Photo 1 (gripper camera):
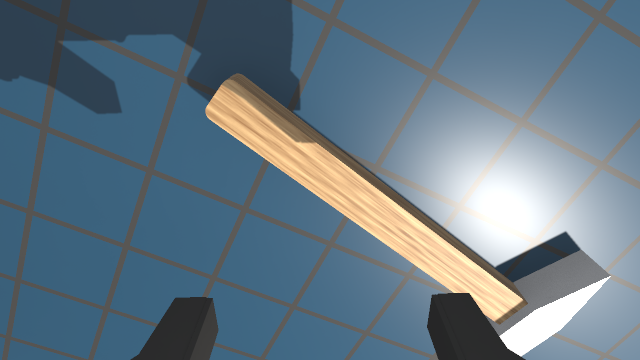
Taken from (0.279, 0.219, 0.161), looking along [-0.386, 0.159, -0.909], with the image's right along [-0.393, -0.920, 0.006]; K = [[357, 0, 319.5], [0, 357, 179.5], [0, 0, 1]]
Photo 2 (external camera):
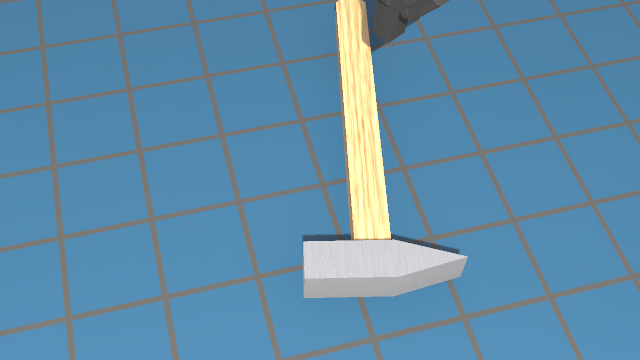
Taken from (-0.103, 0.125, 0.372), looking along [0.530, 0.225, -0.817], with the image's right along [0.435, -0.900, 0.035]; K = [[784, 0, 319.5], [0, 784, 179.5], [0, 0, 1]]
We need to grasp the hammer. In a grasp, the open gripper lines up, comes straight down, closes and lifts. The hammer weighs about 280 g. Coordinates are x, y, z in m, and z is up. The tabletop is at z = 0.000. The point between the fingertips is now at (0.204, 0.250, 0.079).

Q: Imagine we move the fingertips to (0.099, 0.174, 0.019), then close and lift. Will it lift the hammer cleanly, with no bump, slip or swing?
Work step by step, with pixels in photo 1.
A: Open fingertips: (468, 320) and (587, 318)
Their height above the table: 0.019 m
Way in: clear.
The fingers overlap it by 0.003 m from their tips.
Width at the pads: 0.034 m
Once gripped, the pads press on it about 5° from head-on.
Weight: about 280 g
Center of mass: (501, 307), 0.017 m horizontally from the middle of where it's gripped
The pads can hold that.
Answer: Yes.
